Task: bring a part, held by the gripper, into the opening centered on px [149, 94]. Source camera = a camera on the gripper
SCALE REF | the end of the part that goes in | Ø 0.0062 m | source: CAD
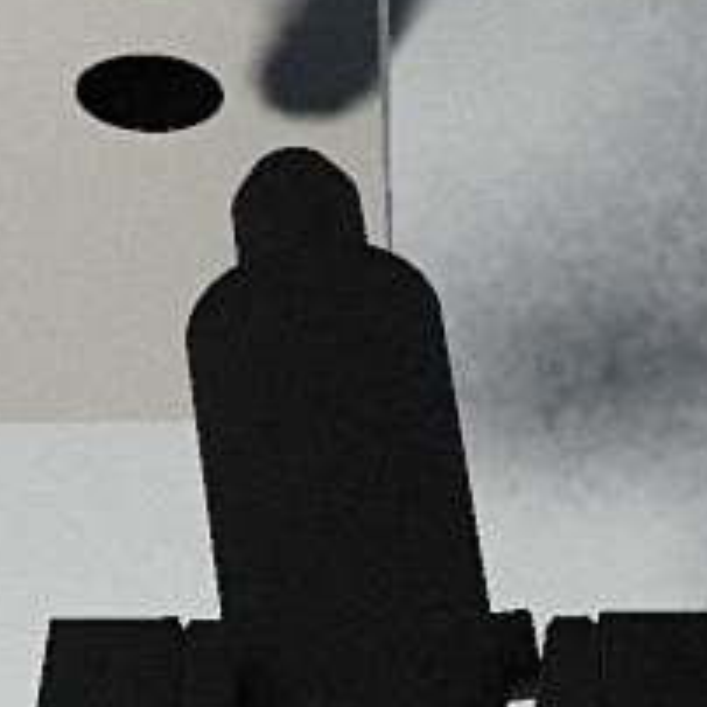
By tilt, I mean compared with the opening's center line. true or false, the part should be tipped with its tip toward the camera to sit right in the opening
true
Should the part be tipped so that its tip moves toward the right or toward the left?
Its tip should move toward the right.
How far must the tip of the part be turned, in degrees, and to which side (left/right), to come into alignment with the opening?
6 degrees, right
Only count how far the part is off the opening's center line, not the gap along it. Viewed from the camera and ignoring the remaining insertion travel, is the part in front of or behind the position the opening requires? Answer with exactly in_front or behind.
behind
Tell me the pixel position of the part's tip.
[292, 179]
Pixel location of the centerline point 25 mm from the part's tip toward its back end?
[351, 581]
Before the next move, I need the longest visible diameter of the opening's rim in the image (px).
150 px
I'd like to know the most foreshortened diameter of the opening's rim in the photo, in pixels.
78 px
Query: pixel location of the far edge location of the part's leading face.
[291, 210]
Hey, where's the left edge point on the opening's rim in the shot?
[74, 91]
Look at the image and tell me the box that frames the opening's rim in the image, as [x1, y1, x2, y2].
[74, 54, 223, 132]
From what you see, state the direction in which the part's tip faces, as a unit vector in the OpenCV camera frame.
[-0.15, -0.69, 0.71]
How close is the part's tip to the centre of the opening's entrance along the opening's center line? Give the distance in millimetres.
2.8 mm
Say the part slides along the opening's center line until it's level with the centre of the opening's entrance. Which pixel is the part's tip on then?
[292, 130]
